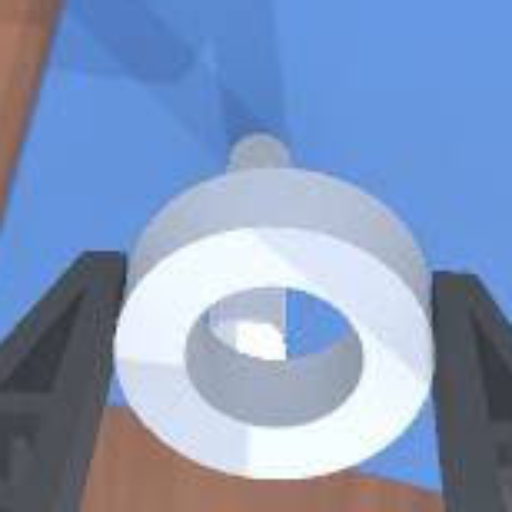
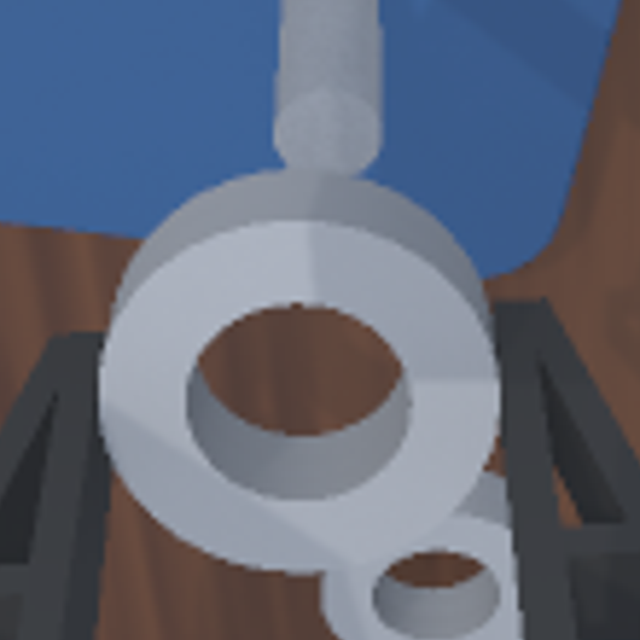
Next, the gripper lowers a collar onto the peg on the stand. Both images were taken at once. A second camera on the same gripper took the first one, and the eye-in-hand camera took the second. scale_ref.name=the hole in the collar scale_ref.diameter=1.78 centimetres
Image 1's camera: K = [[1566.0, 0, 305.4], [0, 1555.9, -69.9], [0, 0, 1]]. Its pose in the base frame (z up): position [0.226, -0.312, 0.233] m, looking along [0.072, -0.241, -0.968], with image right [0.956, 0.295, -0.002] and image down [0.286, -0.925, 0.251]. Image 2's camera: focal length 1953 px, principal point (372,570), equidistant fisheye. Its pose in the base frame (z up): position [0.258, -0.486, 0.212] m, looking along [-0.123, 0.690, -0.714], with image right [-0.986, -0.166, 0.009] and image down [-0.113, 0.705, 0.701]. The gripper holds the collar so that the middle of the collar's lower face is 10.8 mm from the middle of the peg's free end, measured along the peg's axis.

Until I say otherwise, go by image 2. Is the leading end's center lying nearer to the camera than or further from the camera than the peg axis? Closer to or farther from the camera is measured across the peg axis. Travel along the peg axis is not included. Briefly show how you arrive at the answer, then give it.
Image 2: leading end at (301,343), peg at (328,136)
Image 1: leading end at (278,292), peg at (245,351)
Let g be the gap along the axis, d the offset away from image 2's camera, and s the offset to the right in image 2
s ≈ -1.8 mm
In image 2 it looks 17.2 mm out along the axis: 0.53 g + 0.85 d + 0.01 s = 17.2
In image 1 it looks -6.2 mm out along the axis: 0.5 g - 0.86 d - 0.08 s = -6.2
Solving: g = 10.7 mm, d = 13.6 mm
=> further

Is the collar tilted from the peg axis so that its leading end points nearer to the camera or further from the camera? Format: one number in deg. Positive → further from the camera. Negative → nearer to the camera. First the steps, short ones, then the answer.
Leading end at (301,343)
10 mm back along its center line: (298,402)
If it were straight, that would be at (299,421)
The difference has a component of 17.5 px nearer to the camera
At about 9.76 px/mm, that's 17.5 / 9.76 = 1.8 mm
Its back end leans asin(1.8 / 10) = 10° that way, so its leading end points further from the camera
=> 10
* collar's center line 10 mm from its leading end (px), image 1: (274,355)
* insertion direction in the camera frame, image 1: [0.00, -0.25, 0.97]
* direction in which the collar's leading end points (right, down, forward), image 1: [0.03, -0.42, 0.91]
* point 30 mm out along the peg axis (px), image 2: (324,359)
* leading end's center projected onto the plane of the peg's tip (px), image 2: (303,267)
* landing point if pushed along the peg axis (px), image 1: (280,246)
